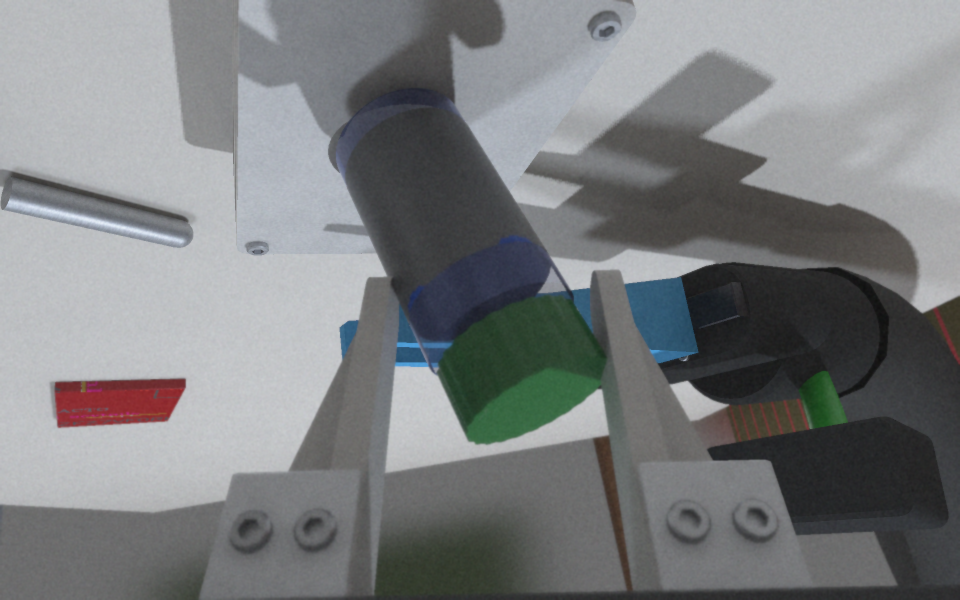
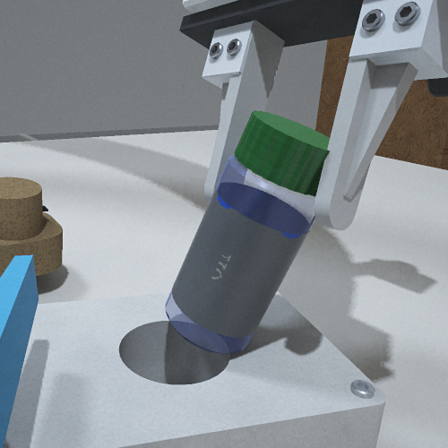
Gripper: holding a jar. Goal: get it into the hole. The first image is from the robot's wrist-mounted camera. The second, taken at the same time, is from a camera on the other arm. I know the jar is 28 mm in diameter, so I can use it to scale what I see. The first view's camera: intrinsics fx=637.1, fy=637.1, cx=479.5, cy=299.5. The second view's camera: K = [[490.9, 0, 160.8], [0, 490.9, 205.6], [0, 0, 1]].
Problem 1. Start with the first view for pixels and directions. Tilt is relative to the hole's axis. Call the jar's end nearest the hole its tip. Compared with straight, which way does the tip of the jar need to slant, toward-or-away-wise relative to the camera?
Toward the camera
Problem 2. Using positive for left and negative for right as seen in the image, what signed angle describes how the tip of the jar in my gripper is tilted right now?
15°
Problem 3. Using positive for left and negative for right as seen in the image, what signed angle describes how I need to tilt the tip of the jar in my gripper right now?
-15°
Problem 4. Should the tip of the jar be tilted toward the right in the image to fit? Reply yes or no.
yes
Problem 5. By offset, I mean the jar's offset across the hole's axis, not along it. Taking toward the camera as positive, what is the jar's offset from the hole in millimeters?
11.6 mm
